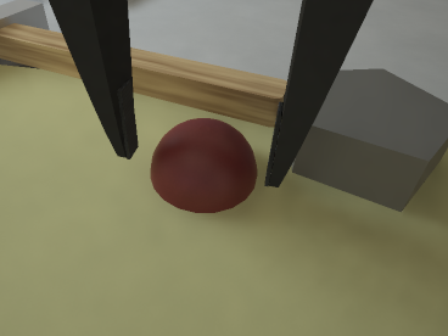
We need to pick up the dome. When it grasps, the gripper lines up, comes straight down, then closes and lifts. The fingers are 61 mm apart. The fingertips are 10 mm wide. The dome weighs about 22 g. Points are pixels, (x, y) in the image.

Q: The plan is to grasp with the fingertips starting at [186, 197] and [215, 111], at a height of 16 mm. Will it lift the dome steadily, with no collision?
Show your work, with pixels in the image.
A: Way in: clear.
The fingers overlap it by 9 mm from their tips.
They meet a corner or a slope.
That's too steep for friction to hold.
Answer: No
